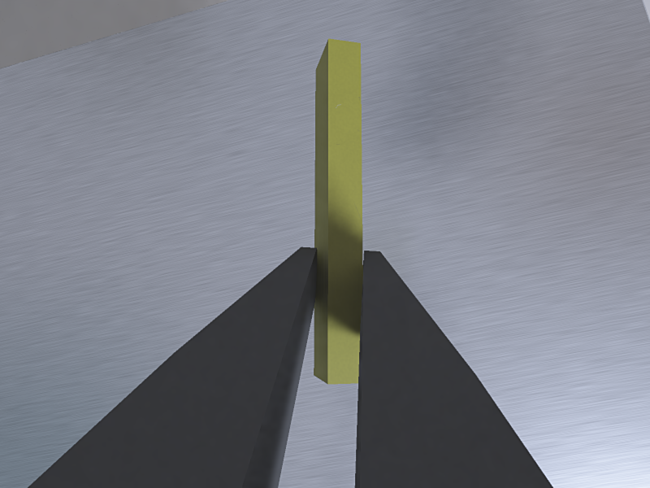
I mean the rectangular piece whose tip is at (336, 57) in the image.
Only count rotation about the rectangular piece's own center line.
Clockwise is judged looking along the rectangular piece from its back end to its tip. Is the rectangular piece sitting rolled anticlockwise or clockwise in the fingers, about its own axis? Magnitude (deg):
Clockwise, 17 deg
